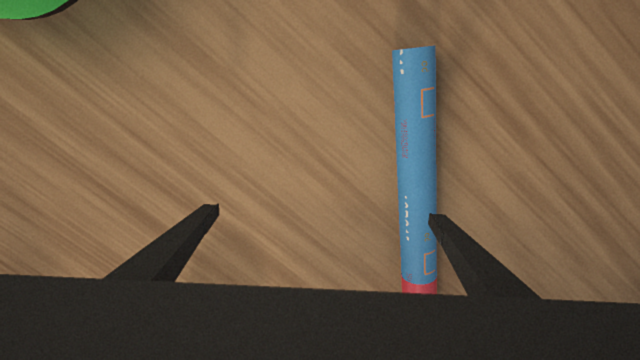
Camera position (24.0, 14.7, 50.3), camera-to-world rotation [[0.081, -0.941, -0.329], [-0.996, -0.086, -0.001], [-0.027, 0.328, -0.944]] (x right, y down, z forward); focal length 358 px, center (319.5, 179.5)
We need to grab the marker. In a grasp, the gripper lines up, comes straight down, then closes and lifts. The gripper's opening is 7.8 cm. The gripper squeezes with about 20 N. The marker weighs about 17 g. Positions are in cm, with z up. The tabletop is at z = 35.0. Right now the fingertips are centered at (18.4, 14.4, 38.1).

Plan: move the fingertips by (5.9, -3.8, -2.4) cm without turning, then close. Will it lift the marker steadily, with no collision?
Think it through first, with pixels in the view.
Open fingertips: (335, 51) and (540, 59)
Their height above the table: 0.7 cm
Way in: clear.
The fingers overlap it by 0.9 cm from their tips.
Width at the pads: 1.5 cm
Once gripped, the pads press on it head-on.
Weight: about 17 g
Center of mass: (417, 216), 6.9 cm horizontally from the middle of where it's gripped
The pads can hold that.
Answer: Yes.
